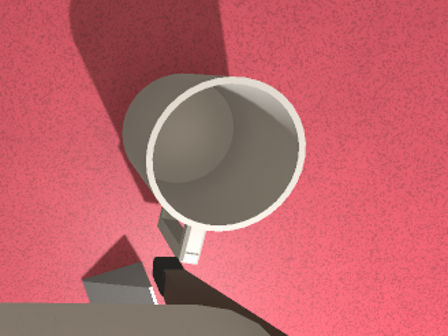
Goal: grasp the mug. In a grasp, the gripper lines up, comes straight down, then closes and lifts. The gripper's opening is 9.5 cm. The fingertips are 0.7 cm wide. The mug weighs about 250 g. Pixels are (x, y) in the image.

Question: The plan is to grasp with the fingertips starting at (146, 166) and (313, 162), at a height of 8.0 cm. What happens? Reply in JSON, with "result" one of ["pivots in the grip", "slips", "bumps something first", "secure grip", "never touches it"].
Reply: {"result": "bumps something first"}
